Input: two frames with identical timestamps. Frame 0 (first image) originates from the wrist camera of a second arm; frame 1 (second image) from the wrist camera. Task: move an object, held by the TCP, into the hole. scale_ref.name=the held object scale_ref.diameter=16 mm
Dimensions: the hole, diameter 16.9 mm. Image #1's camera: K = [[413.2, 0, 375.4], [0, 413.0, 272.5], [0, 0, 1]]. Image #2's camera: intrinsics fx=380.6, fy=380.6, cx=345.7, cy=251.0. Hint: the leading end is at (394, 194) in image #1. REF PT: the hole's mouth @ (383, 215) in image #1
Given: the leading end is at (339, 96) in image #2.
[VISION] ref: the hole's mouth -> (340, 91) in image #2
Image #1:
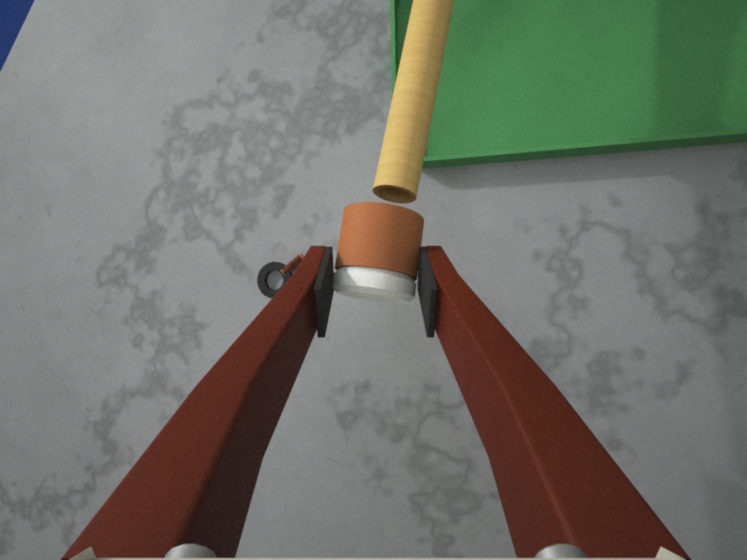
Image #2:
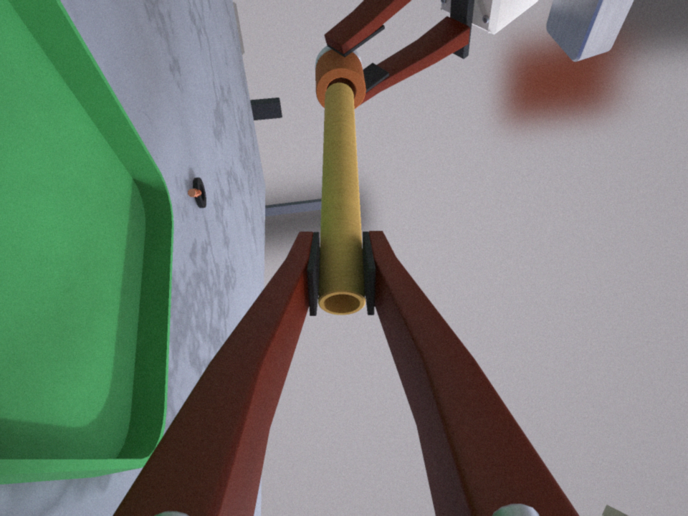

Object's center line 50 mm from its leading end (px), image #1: (419, 73)
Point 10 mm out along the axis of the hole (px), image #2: (341, 102)
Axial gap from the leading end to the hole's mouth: 8.6 mm
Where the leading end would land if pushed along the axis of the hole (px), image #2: (338, 88)
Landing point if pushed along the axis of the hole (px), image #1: (391, 217)
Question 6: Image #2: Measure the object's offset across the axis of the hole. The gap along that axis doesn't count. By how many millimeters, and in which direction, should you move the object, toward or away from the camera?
2.6 mm away from the camera
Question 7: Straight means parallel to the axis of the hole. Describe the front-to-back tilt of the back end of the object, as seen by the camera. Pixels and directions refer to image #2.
Leaning toward the camera
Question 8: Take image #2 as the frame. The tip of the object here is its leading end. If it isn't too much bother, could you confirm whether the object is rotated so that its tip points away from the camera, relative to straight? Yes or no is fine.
Yes
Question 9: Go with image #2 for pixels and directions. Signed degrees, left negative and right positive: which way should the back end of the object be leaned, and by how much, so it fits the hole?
+2°
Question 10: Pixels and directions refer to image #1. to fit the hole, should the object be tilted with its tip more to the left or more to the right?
right
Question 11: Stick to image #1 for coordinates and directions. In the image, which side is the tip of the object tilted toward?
Left
